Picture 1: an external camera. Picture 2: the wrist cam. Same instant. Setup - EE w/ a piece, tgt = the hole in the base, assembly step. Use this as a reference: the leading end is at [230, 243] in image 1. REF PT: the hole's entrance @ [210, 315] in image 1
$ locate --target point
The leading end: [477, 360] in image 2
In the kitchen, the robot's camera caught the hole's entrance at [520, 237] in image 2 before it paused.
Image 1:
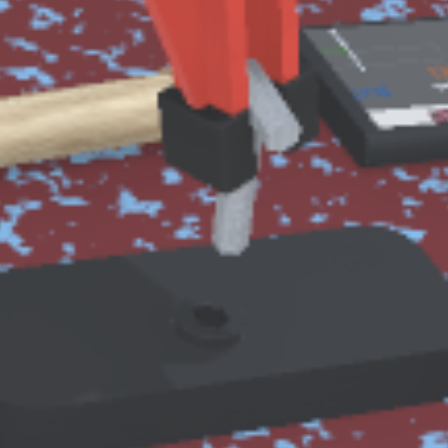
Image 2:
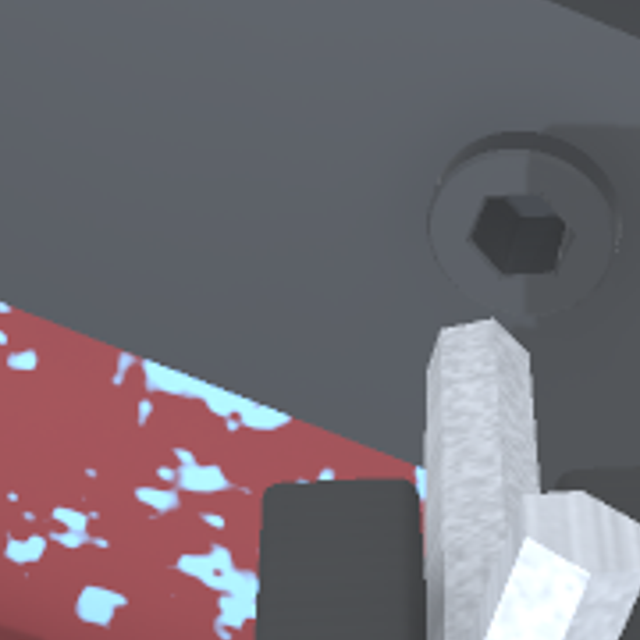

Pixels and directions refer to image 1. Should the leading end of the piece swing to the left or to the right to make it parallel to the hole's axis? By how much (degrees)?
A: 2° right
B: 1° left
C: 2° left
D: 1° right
C
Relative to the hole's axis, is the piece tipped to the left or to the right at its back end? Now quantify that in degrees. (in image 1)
Left, 2°
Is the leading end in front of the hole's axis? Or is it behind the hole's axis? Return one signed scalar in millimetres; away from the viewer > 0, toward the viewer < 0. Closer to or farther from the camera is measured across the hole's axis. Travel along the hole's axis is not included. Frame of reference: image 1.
-1
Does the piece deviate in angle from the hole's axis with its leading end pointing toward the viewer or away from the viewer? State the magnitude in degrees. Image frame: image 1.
Away, 13°
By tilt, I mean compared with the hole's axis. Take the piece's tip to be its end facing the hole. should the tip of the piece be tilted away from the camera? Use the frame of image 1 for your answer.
no
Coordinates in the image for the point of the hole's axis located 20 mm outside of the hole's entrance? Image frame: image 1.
[223, 240]
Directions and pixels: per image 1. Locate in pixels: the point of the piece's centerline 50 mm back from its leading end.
[250, 69]
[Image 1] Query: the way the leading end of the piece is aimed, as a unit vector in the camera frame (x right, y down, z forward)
[-0.02, 0.68, 0.73]
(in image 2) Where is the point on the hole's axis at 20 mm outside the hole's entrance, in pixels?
[477, 379]
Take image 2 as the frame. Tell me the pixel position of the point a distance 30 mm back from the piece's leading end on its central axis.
[486, 592]
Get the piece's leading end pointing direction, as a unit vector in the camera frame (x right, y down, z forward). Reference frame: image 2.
[0.00, -0.60, 0.80]
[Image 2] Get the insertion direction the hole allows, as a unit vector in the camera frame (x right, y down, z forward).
[0.19, -0.68, 0.71]
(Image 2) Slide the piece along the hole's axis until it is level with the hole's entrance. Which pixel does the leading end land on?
[520, 216]
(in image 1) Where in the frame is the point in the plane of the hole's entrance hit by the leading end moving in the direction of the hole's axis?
[216, 320]
